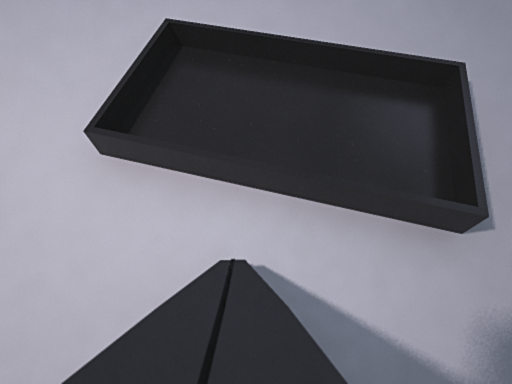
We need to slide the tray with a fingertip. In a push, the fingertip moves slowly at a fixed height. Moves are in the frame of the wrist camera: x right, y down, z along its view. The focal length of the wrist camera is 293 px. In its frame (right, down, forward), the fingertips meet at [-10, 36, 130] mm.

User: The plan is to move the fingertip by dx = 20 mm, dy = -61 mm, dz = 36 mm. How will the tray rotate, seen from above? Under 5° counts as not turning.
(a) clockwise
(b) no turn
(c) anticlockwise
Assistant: b

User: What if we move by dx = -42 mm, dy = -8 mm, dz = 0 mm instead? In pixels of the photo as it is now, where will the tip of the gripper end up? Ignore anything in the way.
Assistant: [138, 255]

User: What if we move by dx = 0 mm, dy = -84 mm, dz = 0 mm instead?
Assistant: [233, 85]
